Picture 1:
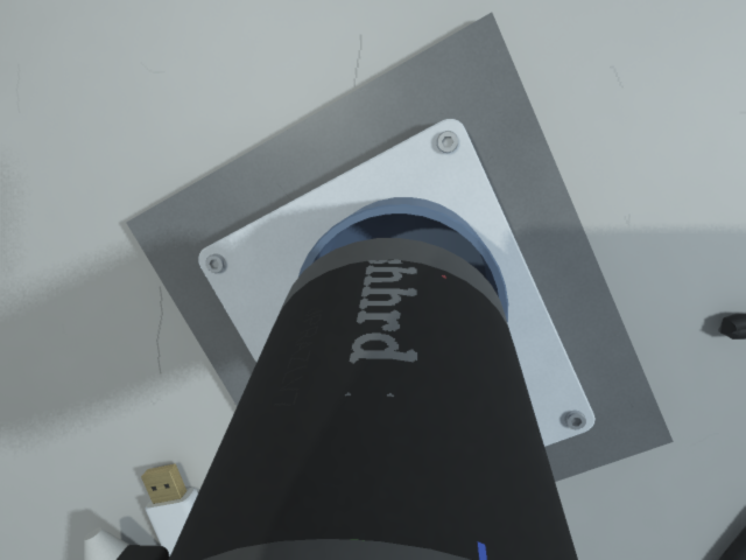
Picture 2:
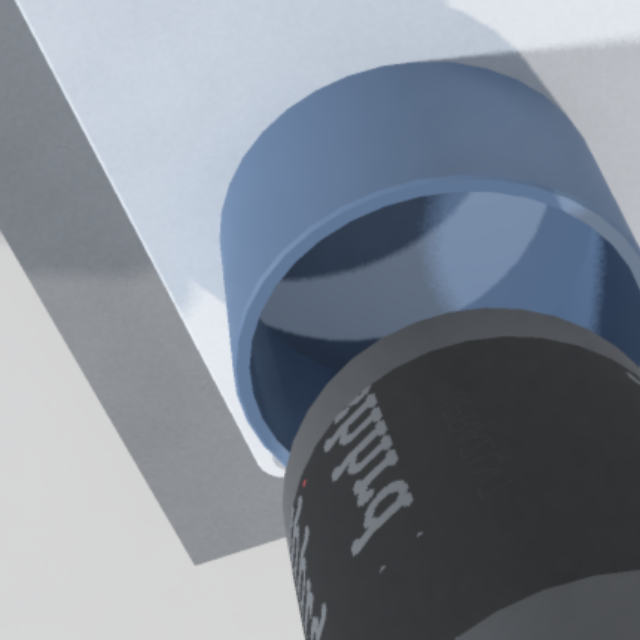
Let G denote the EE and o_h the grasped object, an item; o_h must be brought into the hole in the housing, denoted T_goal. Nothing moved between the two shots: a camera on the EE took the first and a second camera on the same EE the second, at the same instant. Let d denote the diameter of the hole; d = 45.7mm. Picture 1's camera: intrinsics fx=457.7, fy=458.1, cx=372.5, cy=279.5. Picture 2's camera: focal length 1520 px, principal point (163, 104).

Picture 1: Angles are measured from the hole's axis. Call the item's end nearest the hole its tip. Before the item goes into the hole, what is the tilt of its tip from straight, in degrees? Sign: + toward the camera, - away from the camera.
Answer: +16°
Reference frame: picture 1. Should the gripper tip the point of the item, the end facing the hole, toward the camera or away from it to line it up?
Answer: Away from it
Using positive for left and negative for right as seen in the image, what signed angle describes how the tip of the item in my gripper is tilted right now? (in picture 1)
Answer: 4°
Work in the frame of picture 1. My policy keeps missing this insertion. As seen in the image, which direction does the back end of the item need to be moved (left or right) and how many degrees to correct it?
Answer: Left, 4 degrees
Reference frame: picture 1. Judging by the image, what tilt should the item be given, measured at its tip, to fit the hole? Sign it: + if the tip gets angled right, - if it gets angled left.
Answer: 4°
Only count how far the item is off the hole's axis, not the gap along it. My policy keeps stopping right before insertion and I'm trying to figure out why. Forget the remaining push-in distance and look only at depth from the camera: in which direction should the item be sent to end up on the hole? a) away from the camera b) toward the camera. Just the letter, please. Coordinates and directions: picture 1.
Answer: a
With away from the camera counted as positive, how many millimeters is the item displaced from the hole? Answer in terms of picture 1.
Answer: -2 mm
